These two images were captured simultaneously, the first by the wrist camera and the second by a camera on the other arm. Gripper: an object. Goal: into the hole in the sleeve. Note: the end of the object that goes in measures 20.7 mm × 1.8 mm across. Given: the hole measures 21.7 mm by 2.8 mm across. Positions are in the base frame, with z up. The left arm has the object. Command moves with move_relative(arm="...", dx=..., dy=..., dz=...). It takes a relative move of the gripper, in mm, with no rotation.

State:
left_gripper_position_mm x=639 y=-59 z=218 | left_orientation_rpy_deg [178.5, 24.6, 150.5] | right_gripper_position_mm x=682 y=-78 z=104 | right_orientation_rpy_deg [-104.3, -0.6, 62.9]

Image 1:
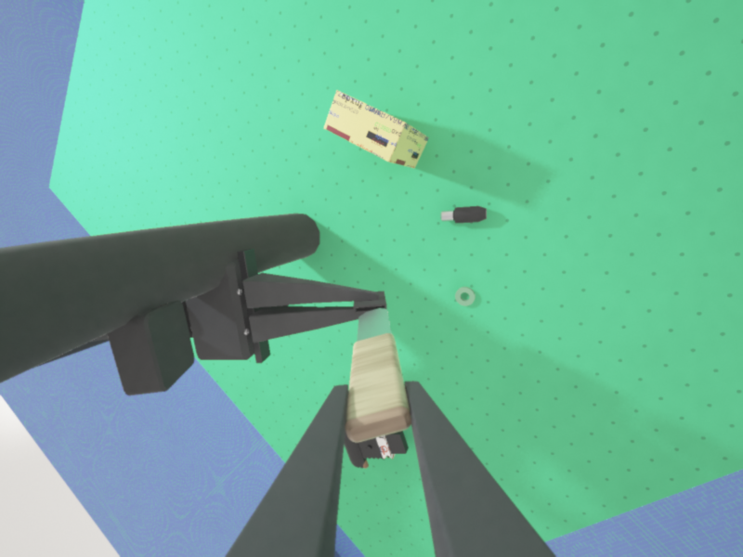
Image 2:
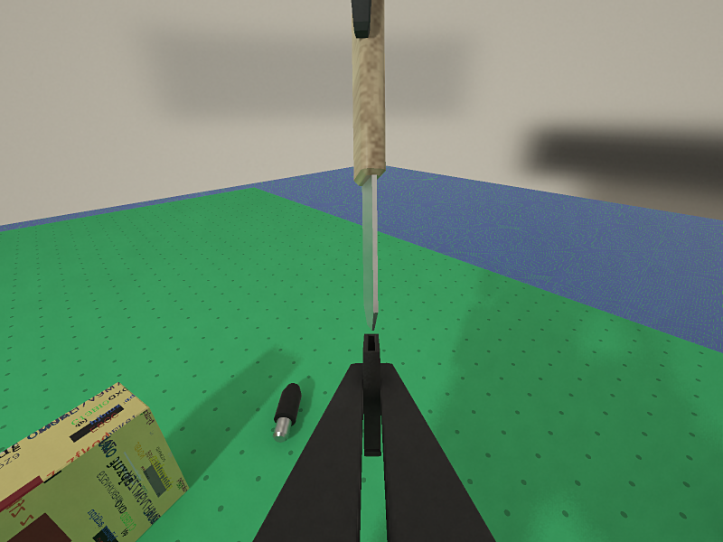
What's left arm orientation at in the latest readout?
[178.5, 24.6, 150.5]
